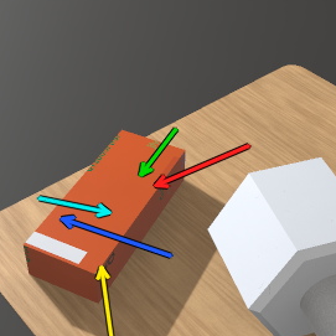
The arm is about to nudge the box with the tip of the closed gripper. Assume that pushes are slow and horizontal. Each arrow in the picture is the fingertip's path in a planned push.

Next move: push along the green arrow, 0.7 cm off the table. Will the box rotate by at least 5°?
No

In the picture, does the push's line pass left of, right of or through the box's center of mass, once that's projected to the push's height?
Through it

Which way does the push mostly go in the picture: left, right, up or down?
down

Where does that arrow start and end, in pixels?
From [175, 129] to [141, 174]
